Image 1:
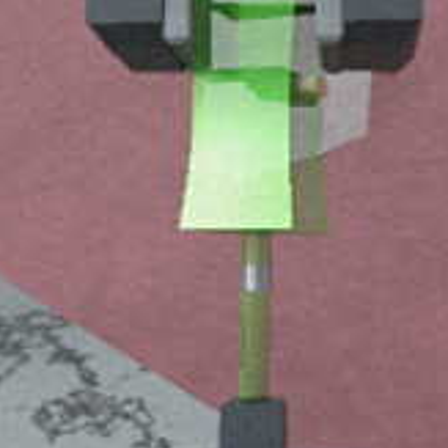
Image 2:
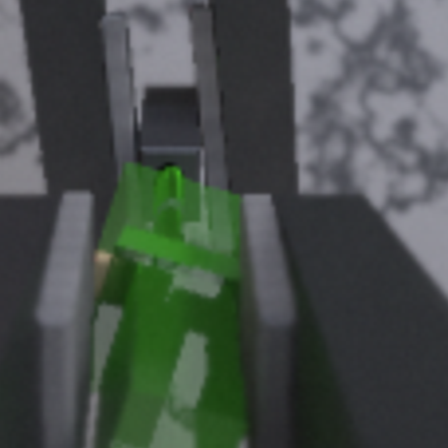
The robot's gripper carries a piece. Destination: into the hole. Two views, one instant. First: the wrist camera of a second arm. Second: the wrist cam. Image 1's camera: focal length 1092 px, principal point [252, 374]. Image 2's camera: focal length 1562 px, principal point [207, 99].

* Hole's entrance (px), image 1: [254, 400]
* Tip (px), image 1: [255, 398]
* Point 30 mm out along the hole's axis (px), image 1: [260, 53]
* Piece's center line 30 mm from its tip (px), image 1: [261, 51]
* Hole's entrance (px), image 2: [169, 186]
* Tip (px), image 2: [168, 186]
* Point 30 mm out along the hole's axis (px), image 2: [168, 314]
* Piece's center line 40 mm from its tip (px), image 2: [165, 374]
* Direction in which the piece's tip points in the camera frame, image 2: [-0.02, -0.24, 0.97]
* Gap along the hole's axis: 0.2 mm
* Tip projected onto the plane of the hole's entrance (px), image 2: [168, 185]
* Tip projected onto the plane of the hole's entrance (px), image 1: [255, 400]

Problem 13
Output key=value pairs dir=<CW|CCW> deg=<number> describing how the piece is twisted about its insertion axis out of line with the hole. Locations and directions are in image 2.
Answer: dir=CW deg=17

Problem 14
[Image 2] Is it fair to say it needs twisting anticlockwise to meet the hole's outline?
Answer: Yes

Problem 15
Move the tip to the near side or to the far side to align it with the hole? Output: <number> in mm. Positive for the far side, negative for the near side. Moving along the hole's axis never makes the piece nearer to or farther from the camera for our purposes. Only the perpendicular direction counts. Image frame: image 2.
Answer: 0.1

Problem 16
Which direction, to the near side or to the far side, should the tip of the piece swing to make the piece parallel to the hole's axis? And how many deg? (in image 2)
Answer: 0°

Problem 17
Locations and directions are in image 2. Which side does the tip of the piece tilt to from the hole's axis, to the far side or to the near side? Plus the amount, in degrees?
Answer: 0°
